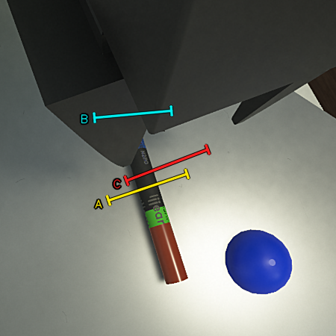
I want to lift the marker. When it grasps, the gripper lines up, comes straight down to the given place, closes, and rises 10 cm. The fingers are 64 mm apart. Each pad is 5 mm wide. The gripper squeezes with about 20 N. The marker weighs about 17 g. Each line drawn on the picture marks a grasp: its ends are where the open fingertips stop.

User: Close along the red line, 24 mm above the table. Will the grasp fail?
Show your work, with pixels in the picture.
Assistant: Open fingertips: [126, 180] and [207, 149]
Way in: clear.
Between the pads: nothing. They close 7 mm short of it.
Answer: Yes
